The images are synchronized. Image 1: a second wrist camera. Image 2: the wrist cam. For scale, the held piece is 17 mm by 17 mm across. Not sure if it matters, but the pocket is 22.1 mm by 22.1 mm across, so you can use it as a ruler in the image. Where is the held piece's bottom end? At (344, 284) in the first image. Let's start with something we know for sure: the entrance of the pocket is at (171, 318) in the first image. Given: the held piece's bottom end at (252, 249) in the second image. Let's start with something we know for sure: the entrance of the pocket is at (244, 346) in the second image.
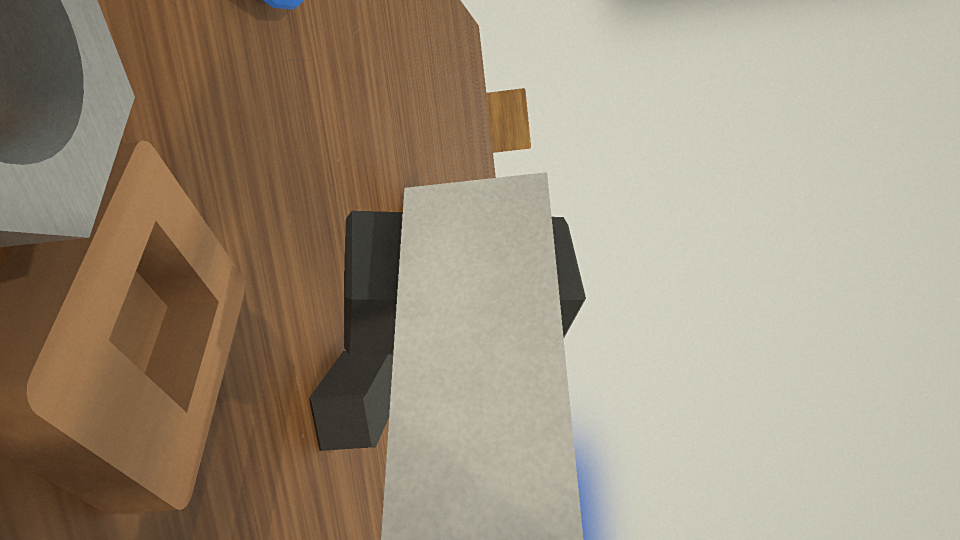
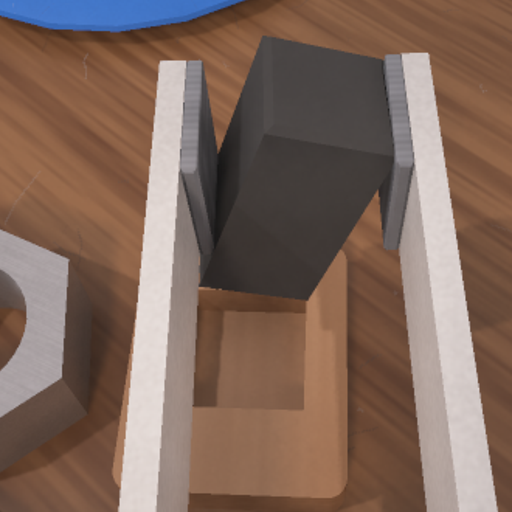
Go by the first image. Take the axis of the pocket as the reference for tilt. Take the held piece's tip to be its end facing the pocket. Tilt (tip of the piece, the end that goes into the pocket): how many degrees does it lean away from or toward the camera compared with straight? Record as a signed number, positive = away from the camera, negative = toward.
-18.5°
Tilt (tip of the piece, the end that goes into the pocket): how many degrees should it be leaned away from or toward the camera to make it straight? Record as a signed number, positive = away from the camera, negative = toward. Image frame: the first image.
18.5°
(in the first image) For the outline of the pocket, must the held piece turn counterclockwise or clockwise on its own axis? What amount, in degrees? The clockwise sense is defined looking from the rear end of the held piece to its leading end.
Clockwise, 3.2°
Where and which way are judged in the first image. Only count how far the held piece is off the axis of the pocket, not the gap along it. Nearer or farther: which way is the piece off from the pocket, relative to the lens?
Farther
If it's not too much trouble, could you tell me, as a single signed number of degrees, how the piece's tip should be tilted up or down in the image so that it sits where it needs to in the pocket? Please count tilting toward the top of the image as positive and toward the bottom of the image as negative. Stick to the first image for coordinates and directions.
-5.7°
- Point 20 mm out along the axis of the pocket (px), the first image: (291, 307)
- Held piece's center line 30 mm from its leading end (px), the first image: (522, 285)
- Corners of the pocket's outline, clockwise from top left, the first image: (155, 220), (218, 301), (186, 412), (108, 340)
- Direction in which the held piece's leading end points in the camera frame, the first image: [-0.98, -0.01, -0.21]
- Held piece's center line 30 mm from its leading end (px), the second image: (311, 128)
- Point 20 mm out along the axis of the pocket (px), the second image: (235, 301)
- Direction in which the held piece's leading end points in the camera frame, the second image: [-0.28, 0.63, 0.72]
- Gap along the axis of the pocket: 27.0 mm
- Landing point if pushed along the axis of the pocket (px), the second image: (261, 317)
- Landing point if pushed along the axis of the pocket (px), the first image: (189, 298)
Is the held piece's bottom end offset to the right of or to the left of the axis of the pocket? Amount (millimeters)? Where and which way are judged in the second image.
Right, 3.9 mm
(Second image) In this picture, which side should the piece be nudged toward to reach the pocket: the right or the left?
It should be nudged toward the left.
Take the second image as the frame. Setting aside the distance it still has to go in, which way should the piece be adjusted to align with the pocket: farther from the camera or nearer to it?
Nearer
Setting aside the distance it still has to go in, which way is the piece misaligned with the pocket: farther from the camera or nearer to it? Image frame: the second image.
Farther
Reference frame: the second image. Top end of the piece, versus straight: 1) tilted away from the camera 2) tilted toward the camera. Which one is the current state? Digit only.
1
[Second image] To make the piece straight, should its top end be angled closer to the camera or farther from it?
It should be angled closer to the camera.
